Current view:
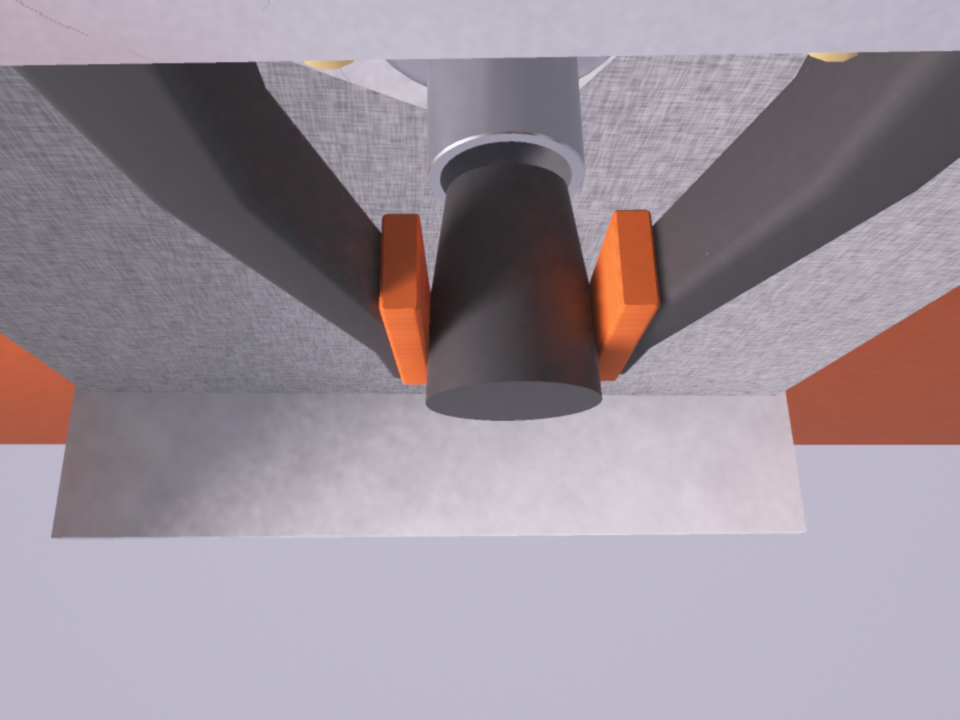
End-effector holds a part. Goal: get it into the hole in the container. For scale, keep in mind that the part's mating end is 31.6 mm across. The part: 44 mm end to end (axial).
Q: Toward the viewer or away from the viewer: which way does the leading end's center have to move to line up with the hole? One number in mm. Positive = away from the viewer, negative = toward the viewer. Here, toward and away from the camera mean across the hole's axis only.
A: 23.2

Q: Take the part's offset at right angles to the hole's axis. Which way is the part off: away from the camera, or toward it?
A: toward

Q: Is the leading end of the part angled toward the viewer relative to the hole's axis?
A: Yes

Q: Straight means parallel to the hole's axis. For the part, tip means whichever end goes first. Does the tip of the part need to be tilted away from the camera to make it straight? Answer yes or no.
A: yes

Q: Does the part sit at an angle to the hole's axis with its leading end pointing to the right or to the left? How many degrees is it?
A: 0 degrees

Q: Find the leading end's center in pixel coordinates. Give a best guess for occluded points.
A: x=507, y=194

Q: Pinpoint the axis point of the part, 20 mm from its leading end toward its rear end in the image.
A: x=509, y=285

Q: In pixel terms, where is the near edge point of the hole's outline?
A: x=504, y=141

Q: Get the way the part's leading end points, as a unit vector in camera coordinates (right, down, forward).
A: [-0.02, -0.96, 0.28]

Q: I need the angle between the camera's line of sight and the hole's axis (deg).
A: 58

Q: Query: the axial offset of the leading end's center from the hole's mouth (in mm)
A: 17.9

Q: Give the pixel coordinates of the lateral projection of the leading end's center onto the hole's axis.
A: x=508, y=246

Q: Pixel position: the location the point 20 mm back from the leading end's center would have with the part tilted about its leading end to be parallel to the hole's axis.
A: x=510, y=283

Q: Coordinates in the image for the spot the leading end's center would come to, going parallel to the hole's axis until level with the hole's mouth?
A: x=504, y=121
